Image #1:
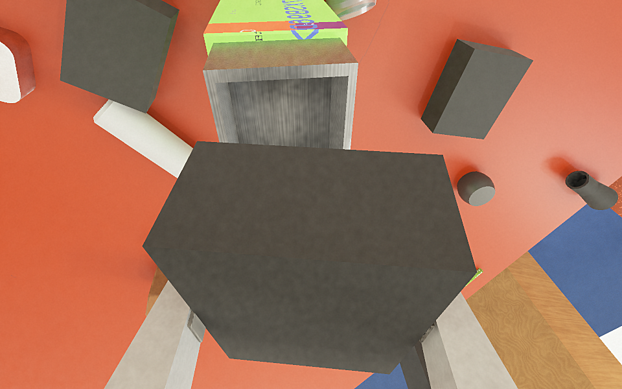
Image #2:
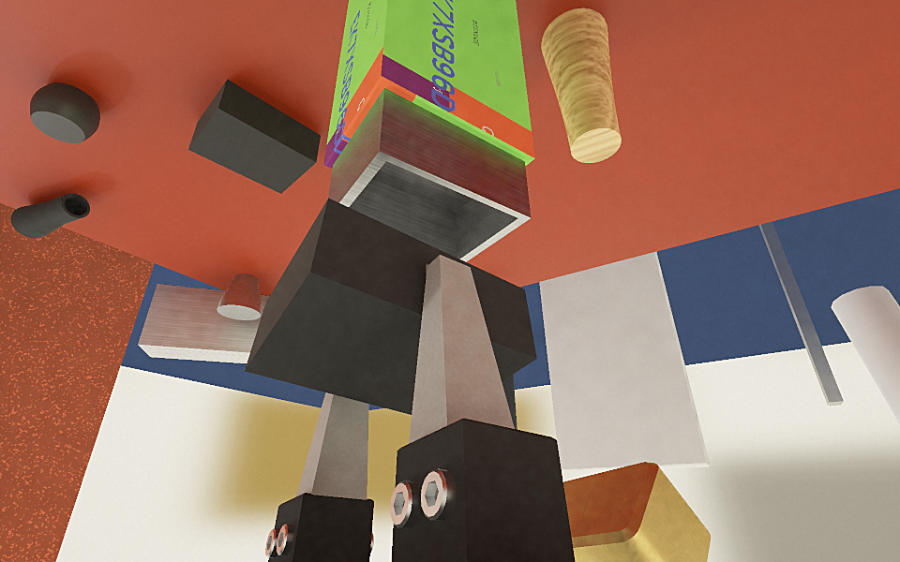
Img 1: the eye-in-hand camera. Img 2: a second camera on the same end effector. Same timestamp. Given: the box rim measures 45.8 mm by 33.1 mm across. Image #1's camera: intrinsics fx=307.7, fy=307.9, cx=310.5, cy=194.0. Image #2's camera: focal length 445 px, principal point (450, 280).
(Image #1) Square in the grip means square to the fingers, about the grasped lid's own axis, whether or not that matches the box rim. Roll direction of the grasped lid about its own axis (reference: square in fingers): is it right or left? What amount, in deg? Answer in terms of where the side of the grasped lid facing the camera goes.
0°
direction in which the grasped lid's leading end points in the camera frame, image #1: [0.09, -0.75, 0.66]
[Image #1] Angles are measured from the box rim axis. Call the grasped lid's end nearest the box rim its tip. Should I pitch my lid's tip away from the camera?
Yes.
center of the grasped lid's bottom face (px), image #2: (395, 294)
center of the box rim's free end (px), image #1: (288, 156)
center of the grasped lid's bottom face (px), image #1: (315, 237)
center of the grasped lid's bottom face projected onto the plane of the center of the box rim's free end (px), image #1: (304, 175)
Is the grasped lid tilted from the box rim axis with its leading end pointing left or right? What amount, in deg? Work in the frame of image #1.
13° right
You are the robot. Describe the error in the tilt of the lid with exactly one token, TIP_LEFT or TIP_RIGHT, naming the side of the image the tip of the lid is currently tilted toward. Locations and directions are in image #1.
TIP_RIGHT
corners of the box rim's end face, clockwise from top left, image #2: (379, 151), (531, 218), (460, 266), (324, 221)
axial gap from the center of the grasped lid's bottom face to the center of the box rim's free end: 22.6 mm
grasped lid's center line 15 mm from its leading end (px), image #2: (391, 345)
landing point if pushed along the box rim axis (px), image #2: (399, 219)
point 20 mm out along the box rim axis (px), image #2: (426, 285)
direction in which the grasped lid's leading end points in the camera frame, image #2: [-0.02, -0.75, 0.66]
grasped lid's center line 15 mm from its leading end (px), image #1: (309, 303)
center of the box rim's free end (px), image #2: (427, 219)
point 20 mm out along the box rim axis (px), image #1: (294, 209)
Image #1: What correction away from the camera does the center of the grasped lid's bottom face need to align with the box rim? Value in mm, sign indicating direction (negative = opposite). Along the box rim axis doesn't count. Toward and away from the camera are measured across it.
-7.0
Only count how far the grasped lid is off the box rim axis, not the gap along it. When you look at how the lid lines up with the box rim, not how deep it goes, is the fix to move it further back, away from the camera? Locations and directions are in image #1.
No
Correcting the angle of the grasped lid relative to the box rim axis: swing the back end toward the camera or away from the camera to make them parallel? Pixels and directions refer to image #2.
away
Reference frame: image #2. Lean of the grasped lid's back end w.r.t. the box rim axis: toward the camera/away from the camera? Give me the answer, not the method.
toward
